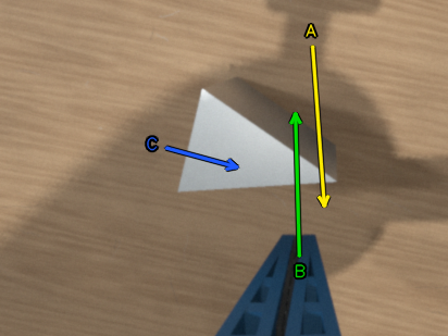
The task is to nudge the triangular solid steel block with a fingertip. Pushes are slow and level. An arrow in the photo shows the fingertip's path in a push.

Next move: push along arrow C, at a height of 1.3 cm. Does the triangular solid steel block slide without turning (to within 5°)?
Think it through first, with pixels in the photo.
The push goes from [166, 148] to [236, 167].
In the photo, it goes mostly right.
The center of mass is at [253, 137]. Projected to the push's height, it's at [257, 133].
The push's line passes below the center of mass.
Pushing right, below the center of mass, turns it counterclockwise.
Answer: No.
